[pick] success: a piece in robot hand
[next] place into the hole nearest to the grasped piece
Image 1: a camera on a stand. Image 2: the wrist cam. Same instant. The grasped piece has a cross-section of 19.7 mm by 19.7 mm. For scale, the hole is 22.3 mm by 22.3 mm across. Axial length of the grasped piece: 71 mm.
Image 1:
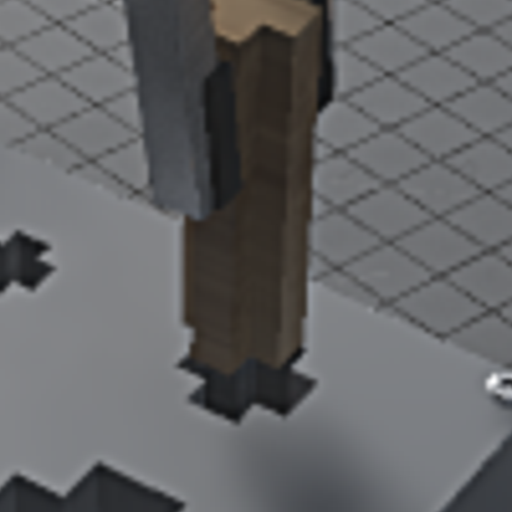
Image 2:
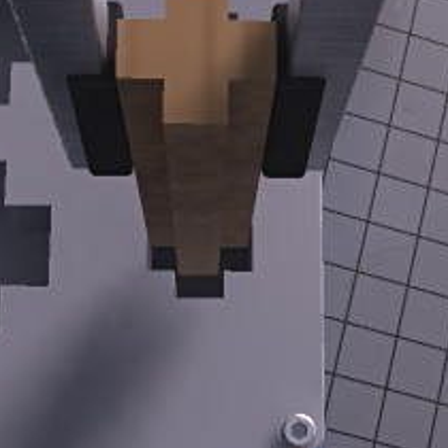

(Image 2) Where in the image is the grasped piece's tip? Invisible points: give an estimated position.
(198, 228)
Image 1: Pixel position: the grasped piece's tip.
(242, 332)
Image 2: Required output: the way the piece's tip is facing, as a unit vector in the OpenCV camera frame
[-0.01, 0.17, 0.99]
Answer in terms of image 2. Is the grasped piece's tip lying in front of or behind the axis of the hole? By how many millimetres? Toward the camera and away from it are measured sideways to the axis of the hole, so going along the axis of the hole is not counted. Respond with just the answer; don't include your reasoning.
1 mm behind
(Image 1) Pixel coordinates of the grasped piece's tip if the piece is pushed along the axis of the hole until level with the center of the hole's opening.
(241, 371)
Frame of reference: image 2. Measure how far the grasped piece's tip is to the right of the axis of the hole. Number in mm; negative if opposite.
0
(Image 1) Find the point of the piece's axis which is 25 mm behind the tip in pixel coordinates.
(246, 222)
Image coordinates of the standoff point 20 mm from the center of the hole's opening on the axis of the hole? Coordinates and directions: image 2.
(198, 216)
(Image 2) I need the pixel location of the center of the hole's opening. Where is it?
(199, 246)
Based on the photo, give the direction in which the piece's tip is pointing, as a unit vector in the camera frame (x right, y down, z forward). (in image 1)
[0.08, 0.65, 0.75]
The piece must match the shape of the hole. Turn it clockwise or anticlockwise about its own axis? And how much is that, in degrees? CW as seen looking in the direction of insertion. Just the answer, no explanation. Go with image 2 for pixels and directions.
0 degrees
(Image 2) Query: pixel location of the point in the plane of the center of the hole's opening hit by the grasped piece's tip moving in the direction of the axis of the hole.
(199, 241)
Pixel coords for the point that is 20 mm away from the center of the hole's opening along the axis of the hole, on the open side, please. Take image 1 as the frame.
(250, 288)
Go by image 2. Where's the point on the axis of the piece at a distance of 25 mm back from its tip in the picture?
(198, 183)
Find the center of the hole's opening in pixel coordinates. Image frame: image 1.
(247, 374)
